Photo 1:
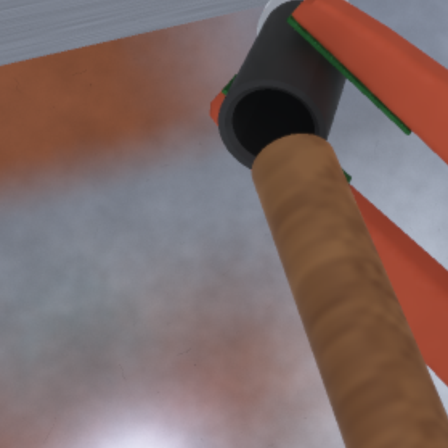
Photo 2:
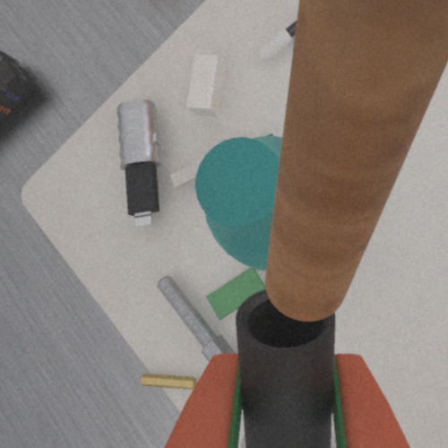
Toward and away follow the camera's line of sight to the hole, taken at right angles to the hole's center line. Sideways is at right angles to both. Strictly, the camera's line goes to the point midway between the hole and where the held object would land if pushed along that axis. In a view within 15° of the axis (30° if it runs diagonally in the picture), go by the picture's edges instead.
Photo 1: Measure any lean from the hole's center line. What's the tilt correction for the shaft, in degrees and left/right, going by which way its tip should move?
28° right

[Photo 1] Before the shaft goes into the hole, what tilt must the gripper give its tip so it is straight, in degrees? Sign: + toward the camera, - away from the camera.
-4°

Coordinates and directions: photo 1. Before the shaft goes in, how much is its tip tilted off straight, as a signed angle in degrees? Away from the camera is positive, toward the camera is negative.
-4°

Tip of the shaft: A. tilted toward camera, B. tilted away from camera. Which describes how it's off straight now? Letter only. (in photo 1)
A

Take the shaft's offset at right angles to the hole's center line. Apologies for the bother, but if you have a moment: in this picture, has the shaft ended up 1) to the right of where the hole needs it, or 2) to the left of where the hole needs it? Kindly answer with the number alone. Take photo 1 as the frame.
1

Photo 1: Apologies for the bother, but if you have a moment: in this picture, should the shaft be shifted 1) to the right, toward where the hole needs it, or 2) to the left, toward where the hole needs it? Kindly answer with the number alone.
2

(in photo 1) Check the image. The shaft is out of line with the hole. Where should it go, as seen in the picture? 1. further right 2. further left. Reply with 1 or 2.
2
